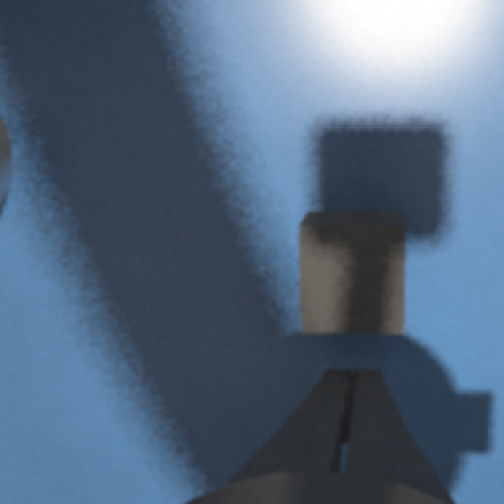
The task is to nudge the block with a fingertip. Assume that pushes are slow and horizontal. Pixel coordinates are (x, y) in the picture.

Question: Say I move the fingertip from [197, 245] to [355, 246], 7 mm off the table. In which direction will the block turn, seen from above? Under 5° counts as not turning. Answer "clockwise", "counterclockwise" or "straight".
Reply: clockwise
